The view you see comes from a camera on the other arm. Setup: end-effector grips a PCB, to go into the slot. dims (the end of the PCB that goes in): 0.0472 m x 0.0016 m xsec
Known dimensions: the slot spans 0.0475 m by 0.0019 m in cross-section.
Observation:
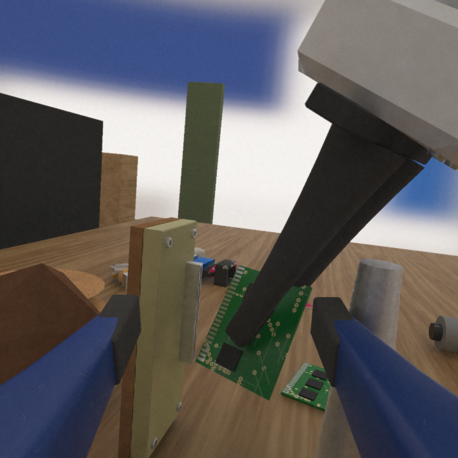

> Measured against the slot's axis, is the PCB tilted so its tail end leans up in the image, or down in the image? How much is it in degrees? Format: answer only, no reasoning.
9° down
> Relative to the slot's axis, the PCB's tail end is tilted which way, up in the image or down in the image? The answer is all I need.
Down
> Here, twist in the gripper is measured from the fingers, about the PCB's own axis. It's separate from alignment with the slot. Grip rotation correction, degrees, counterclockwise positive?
+32°
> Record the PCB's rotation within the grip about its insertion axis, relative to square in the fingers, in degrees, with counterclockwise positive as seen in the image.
-32°
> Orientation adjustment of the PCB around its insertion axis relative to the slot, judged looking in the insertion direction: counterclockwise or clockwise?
counterclockwise
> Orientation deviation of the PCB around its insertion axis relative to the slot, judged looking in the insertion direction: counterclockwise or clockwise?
clockwise
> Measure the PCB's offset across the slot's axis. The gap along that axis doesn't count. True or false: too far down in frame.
False
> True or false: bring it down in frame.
True
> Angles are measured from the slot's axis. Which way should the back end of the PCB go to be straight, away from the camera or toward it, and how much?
Away from the camera, 19 degrees.
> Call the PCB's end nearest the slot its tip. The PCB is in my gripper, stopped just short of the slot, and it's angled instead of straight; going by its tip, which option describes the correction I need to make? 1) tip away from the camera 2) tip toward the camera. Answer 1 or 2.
2
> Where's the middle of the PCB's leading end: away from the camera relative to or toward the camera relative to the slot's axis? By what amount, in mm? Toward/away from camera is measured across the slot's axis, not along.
9.2 mm toward
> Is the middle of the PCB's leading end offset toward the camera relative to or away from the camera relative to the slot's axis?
Toward
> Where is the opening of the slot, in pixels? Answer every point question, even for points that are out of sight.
(197, 314)
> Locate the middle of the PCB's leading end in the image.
(218, 311)
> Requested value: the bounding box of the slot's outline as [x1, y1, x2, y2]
[192, 266, 202, 360]
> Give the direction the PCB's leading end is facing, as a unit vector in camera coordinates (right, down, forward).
[-0.80, -0.20, 0.57]
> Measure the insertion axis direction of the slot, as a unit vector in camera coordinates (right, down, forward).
[-0.96, -0.13, 0.25]
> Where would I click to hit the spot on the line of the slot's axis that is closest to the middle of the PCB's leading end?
(221, 319)
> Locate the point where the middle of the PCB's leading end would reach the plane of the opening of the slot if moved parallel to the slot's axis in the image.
(192, 306)
